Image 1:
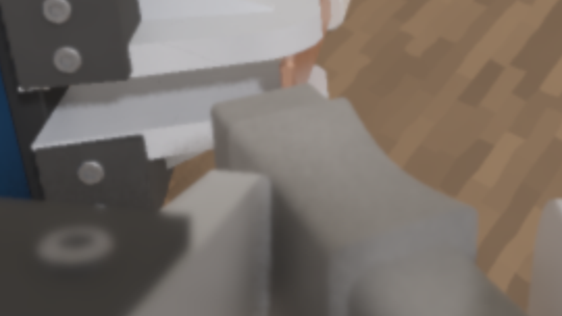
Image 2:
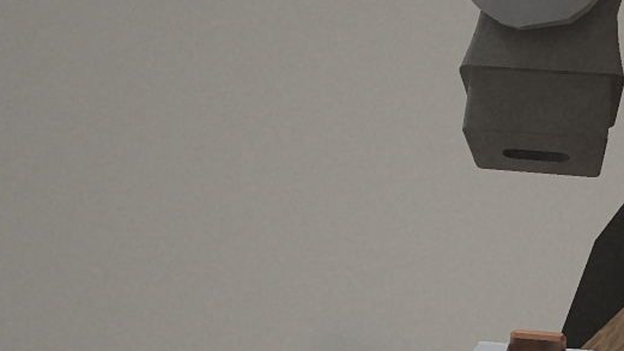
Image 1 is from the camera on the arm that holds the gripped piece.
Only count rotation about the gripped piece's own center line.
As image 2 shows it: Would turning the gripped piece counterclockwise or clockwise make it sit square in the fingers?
counterclockwise

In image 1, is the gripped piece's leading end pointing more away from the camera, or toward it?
away

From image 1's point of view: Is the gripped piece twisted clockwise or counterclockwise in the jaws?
counterclockwise

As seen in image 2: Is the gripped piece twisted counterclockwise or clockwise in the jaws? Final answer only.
clockwise

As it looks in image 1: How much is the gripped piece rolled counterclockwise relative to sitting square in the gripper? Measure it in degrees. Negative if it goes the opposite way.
+4
